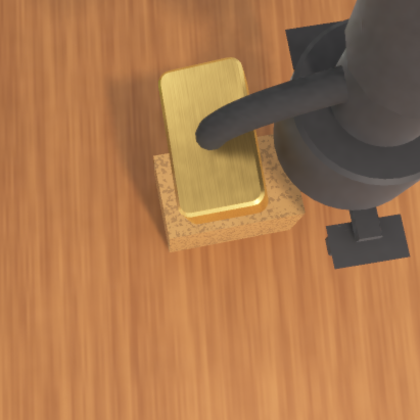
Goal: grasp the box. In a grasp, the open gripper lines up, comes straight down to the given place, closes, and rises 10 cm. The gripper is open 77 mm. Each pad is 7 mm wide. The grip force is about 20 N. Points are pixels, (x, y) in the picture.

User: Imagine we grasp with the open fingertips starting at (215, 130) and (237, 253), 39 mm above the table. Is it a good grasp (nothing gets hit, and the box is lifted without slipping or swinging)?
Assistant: Yes
